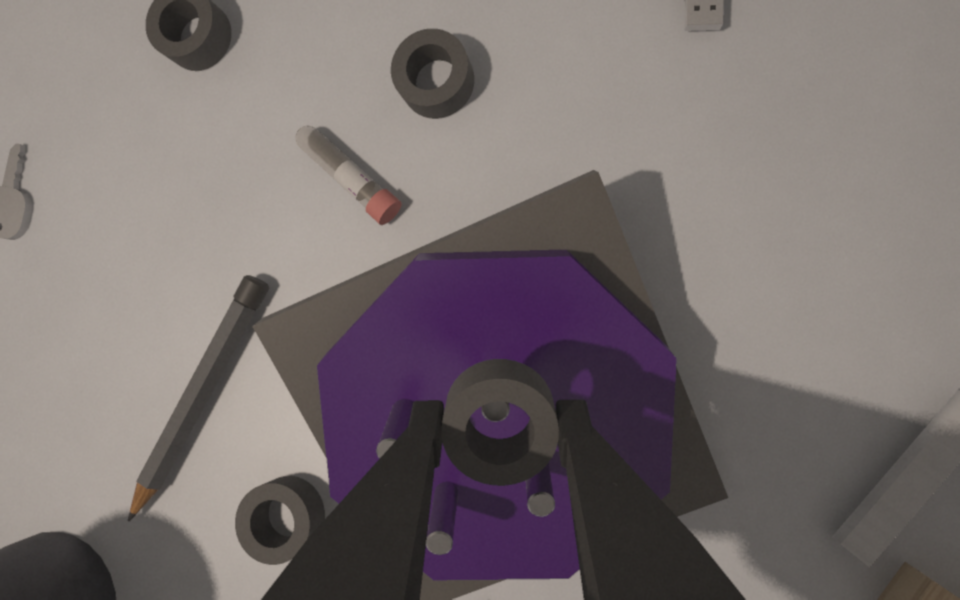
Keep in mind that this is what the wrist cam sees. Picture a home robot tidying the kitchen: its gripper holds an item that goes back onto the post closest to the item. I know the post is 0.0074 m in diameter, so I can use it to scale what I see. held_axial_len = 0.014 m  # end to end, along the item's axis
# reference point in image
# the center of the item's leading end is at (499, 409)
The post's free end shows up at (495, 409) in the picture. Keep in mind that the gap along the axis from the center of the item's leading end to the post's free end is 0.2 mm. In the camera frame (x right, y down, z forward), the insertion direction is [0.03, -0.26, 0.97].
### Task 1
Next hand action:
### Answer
It's lined up and straight, so slide it straight on.

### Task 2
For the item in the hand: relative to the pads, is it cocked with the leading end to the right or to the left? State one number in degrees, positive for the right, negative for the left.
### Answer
0

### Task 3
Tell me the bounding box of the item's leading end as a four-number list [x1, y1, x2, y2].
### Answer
[445, 358, 553, 457]

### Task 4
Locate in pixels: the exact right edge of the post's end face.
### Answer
(508, 409)

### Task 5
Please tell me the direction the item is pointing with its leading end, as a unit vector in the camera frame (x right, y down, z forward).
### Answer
[0.03, -0.26, 0.97]

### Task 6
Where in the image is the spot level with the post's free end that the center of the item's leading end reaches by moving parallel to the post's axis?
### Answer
(499, 408)

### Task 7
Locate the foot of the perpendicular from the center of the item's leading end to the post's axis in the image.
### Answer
(495, 409)
